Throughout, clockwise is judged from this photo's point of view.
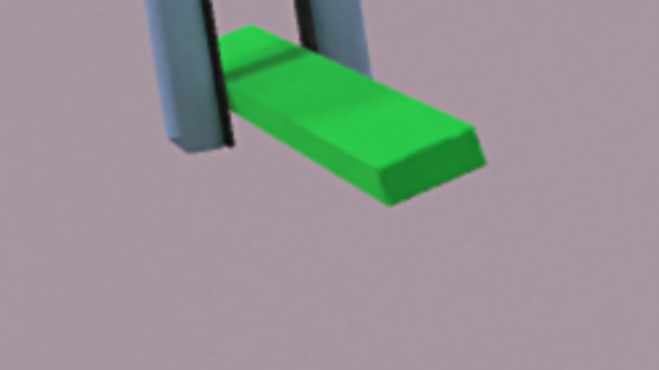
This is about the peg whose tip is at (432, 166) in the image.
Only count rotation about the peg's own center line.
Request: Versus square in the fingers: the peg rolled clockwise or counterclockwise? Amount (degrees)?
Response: 12.5° counterclockwise
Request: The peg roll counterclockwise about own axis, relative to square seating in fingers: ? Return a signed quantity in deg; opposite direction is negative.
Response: 12.5
